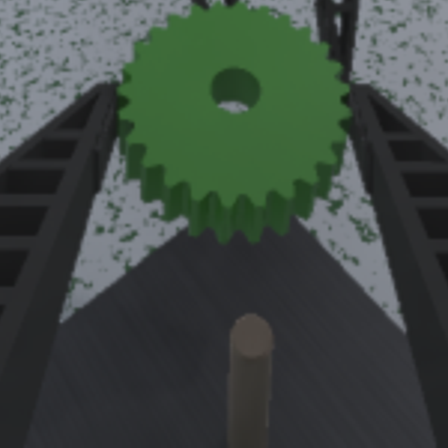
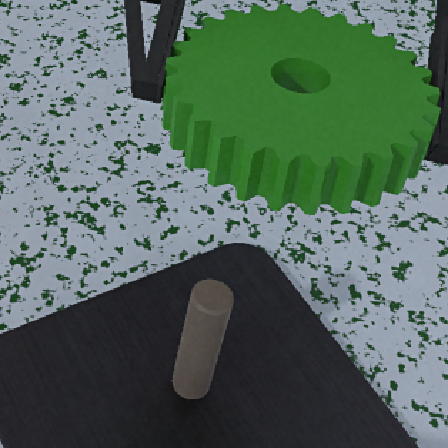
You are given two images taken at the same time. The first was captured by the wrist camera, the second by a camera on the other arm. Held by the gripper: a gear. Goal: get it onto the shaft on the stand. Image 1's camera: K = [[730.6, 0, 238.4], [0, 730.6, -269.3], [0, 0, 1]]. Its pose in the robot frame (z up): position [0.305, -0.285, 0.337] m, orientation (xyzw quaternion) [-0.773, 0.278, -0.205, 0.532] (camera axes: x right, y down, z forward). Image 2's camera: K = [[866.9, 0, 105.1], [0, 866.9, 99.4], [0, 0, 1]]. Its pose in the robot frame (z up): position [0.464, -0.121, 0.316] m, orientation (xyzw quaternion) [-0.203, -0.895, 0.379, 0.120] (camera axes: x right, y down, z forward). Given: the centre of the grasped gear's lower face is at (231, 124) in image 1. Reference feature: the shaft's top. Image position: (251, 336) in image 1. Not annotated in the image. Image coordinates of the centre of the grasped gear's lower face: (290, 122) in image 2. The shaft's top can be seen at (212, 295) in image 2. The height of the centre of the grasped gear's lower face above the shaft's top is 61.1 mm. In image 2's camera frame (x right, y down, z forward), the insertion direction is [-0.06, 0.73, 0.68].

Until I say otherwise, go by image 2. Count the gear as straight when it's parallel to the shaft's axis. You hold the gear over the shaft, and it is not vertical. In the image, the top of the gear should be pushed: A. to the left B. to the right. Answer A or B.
B
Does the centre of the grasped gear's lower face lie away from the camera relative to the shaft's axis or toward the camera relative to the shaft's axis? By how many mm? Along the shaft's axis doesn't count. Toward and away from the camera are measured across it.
toward, 3 mm
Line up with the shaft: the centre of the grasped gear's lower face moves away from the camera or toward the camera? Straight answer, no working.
away
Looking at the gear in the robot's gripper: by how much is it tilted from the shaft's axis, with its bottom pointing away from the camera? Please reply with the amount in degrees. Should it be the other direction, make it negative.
-4.6
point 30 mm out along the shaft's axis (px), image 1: (255, 246)
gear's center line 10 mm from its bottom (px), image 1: (235, 90)
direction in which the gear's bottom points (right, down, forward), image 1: [-0.07, 0.90, 0.43]
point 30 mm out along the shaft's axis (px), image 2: (233, 211)
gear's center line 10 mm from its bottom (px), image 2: (300, 77)
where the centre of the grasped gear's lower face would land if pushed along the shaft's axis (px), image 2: (235, 313)
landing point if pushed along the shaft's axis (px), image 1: (227, 319)
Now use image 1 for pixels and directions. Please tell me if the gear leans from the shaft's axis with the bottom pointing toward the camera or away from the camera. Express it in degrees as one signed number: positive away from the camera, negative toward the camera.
+4.8
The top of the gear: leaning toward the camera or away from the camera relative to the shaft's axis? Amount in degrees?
toward, 4.8 deg
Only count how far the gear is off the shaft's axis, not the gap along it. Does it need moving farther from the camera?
No.
